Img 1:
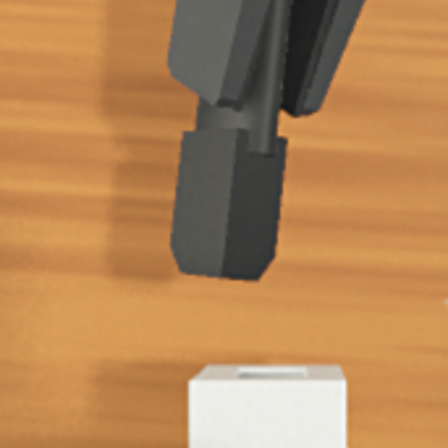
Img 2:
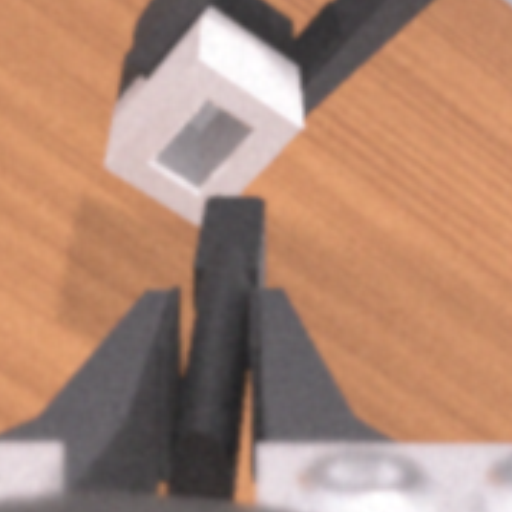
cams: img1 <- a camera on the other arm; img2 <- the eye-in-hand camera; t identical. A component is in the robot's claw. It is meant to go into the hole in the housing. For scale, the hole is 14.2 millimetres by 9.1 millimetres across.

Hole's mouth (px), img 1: [271, 372]
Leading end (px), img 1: [218, 277]
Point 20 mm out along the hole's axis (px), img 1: [270, 228]
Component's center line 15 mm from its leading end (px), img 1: [230, 171]
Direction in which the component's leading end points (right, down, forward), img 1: [-0.10, 0.99, -0.06]
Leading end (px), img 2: [238, 224]
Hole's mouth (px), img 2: [202, 147]
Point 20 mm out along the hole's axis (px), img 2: [198, 228]
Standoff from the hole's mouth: 13 mm
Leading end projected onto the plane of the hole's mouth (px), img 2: [238, 172]
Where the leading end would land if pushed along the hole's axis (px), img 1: [218, 372]
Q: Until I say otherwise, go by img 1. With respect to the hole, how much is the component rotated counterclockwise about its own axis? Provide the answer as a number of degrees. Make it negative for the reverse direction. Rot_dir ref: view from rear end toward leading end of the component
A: +39
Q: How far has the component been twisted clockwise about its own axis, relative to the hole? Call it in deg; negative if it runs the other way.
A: -39
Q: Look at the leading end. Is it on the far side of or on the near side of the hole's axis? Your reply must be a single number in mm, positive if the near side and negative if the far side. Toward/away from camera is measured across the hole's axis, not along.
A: -1
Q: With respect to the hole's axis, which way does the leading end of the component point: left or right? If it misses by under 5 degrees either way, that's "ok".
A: Left
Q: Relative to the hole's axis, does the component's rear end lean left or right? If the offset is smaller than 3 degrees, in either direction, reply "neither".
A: Right
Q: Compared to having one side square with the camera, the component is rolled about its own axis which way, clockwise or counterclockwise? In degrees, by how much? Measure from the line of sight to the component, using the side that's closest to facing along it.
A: 34 degrees counterclockwise
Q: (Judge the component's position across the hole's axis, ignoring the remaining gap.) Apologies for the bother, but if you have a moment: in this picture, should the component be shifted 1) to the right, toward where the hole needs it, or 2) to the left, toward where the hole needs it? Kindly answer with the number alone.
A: 1
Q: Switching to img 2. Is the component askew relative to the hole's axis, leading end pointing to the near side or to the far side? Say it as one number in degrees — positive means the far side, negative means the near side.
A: +4
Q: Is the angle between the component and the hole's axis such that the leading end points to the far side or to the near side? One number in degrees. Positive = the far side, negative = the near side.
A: +4
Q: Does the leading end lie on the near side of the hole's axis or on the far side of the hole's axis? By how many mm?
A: 5 mm to the far side
